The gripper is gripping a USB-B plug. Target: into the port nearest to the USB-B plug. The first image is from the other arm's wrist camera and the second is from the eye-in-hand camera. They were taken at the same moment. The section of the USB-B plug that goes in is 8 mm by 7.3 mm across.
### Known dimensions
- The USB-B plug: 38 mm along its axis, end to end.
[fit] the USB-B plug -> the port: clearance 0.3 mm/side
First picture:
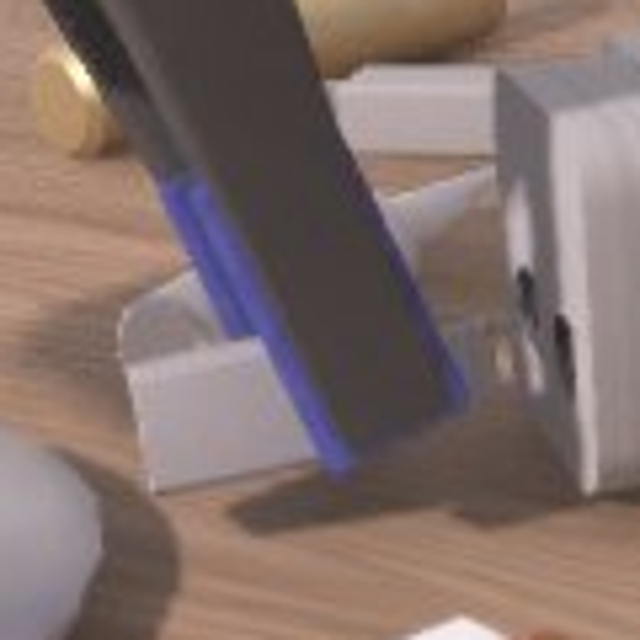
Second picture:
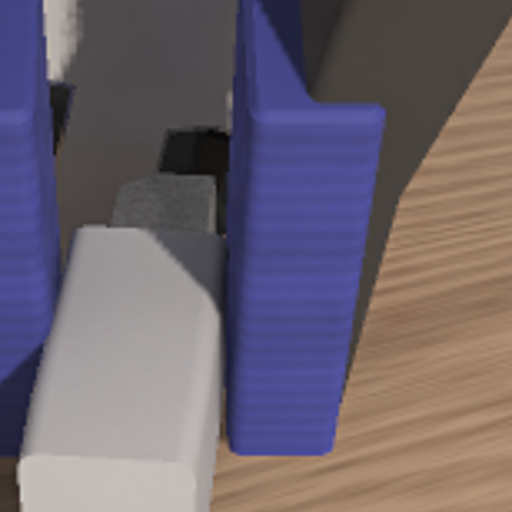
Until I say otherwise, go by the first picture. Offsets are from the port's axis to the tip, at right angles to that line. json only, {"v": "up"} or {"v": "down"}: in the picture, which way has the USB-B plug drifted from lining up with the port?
{"v": "up"}
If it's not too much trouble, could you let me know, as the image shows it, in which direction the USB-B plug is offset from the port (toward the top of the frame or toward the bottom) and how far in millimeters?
Toward the top of the frame, 0.8 mm
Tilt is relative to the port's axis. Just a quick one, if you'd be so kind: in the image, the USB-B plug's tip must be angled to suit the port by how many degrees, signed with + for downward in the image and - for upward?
+3°
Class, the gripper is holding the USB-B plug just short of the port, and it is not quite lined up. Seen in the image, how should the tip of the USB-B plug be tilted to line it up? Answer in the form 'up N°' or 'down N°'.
down 3°
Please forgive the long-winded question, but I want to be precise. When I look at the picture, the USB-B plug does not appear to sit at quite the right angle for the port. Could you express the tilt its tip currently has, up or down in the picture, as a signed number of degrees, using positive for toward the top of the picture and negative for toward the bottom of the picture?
+3°
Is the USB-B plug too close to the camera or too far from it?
Too far
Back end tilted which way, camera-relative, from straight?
Away from the camera.
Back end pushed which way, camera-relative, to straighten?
Toward the camera.
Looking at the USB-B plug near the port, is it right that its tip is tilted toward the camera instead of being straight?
Yes
